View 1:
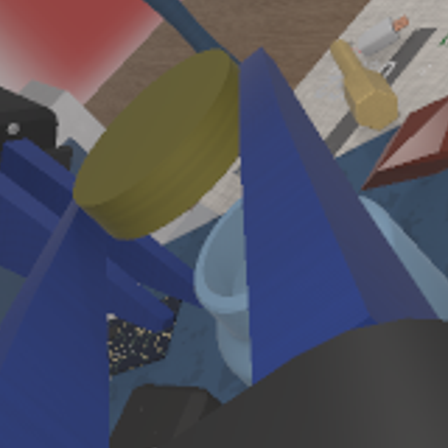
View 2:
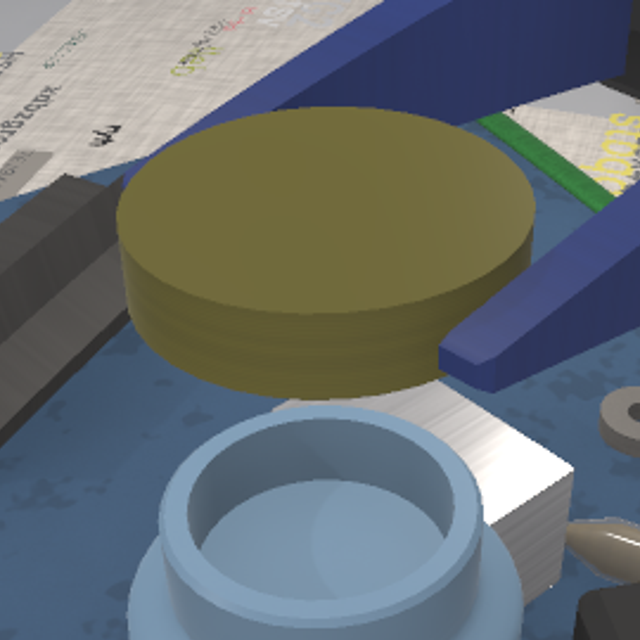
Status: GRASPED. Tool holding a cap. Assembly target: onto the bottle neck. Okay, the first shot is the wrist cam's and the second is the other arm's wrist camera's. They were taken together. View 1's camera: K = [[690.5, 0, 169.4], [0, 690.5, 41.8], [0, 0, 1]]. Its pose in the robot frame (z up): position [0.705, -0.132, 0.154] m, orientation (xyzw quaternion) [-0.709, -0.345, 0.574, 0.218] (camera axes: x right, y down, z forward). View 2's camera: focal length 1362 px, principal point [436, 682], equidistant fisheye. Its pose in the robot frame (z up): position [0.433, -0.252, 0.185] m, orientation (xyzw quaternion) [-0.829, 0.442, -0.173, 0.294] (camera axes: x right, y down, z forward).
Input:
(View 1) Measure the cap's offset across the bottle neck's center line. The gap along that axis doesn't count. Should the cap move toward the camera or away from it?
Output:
away
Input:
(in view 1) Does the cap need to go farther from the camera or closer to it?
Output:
Farther from the camera, by 6 mm.
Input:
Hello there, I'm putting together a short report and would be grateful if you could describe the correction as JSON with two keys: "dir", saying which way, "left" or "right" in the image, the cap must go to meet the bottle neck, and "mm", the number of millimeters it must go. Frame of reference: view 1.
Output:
{"dir": "left", "mm": 1}
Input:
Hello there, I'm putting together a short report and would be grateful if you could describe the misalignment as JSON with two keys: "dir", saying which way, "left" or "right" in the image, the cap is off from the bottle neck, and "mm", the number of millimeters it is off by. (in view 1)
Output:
{"dir": "right", "mm": 1}
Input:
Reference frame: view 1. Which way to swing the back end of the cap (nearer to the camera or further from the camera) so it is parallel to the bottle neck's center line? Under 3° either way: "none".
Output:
none
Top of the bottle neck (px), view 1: [256, 235]
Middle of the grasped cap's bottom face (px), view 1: [181, 156]
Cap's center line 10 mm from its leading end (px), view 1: [154, 128]
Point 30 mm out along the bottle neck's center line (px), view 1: [182, 161]
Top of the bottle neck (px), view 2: [320, 502]
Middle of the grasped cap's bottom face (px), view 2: [327, 278]
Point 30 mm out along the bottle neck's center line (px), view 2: [313, 326]
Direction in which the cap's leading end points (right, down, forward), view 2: [-0.03, 0.64, 0.77]
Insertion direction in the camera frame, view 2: [-0.03, 0.64, 0.77]
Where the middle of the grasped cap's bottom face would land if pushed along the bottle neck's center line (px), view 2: [333, 475]
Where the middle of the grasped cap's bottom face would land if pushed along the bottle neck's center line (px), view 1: [267, 242]
